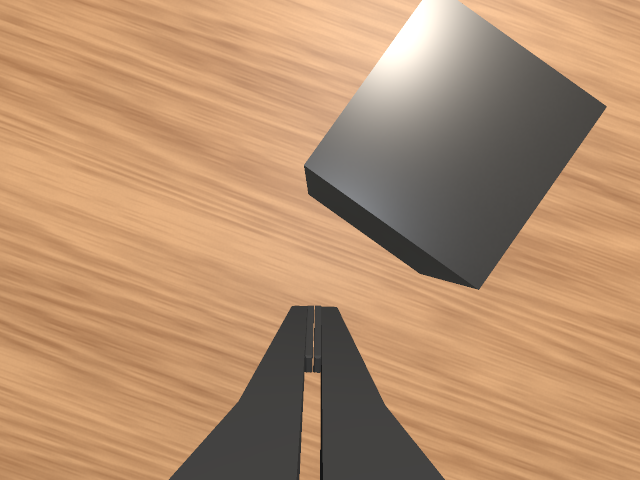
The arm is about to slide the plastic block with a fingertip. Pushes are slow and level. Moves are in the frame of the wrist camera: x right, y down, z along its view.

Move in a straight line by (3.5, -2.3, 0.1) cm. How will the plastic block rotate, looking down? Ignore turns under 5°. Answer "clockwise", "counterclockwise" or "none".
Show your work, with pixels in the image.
The push goes from (314, 312) to (420, 242).
In the image, it goes mostly right.
The center of mass is at (425, 159). Projected to the push's height, it's at (416, 166).
The push's line passes below the center of mass.
Pushing right, below the center of mass, turns it counterclockwise.
Answer: counterclockwise
